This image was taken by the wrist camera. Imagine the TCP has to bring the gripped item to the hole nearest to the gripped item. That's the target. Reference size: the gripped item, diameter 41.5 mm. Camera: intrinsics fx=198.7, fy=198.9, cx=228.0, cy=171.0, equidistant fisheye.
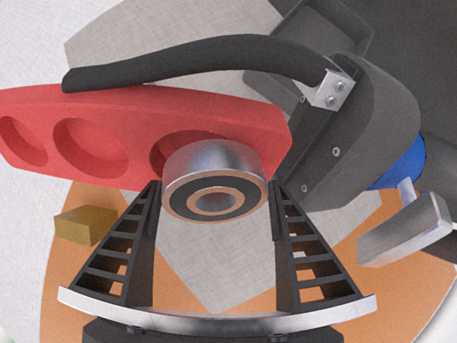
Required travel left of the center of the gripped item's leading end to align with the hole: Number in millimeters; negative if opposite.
+6.8
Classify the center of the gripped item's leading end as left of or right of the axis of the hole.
right
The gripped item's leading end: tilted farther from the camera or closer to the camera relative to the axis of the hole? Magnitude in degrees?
1° farther
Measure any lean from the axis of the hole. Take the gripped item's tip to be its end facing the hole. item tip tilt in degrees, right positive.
-7
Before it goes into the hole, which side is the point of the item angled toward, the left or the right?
It's angled toward the left.
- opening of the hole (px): [197, 167]
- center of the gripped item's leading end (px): [213, 175]
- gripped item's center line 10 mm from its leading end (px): [215, 196]
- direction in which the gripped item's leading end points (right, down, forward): [-0.13, -0.79, 0.60]
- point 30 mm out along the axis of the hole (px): [190, 235]
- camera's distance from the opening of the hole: 8.5 cm
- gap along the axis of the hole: 3.6 mm
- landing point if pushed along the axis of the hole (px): [213, 168]
